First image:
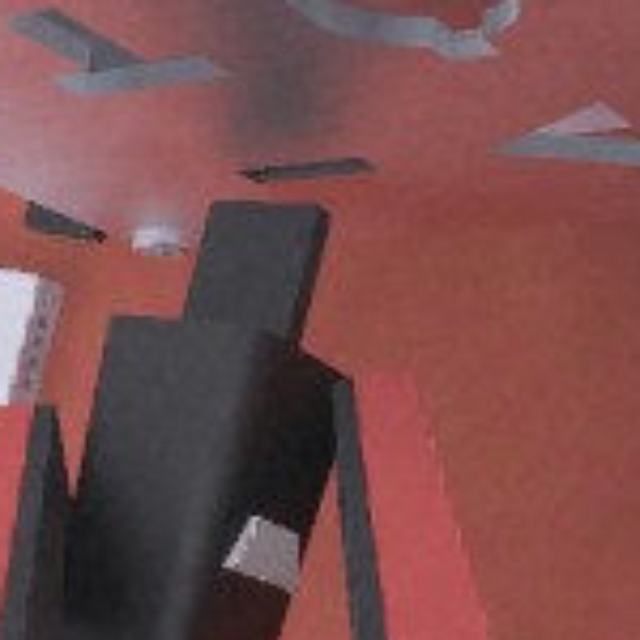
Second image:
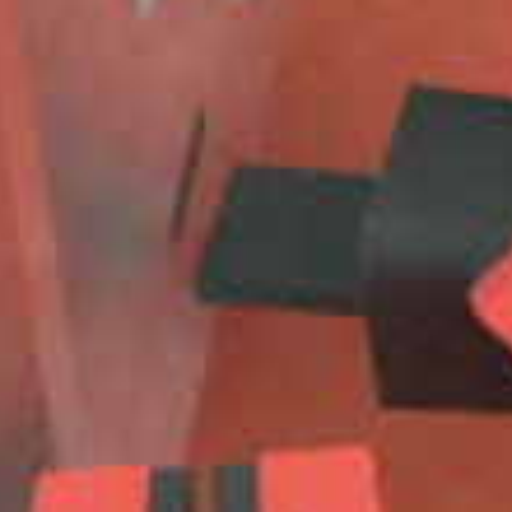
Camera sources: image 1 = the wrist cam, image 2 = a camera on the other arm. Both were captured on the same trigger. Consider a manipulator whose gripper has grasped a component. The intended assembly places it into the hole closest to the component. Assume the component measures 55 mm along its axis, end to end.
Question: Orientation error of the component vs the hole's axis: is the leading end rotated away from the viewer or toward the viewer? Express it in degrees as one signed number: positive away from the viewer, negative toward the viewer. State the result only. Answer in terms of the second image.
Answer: +7

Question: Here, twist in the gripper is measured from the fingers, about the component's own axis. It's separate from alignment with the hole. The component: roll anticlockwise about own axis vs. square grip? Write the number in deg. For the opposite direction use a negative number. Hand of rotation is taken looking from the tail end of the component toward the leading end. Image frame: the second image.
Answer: +31

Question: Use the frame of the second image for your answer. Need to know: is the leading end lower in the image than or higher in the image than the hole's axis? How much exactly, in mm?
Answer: 3 mm lower

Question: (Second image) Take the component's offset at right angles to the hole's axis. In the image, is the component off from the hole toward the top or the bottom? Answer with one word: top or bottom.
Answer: bottom

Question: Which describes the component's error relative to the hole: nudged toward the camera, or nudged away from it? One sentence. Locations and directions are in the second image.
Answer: It's nudged toward the camera.
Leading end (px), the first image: [271, 206]
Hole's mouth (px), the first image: [306, 170]
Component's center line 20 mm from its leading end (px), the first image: [214, 430]
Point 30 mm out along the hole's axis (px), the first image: [264, 524]
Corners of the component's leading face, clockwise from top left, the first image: [213, 200], [317, 203], [330, 212], [227, 209]
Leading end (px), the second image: [214, 231]
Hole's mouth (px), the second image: [187, 178]
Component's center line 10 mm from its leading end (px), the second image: [355, 244]
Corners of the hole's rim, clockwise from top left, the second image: [201, 104], [203, 131], [174, 254], [171, 227]
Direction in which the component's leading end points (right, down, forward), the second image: [-0.96, -0.12, 0.27]
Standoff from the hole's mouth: 3 mm
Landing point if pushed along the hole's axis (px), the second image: [178, 229]
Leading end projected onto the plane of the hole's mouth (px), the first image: [274, 177]
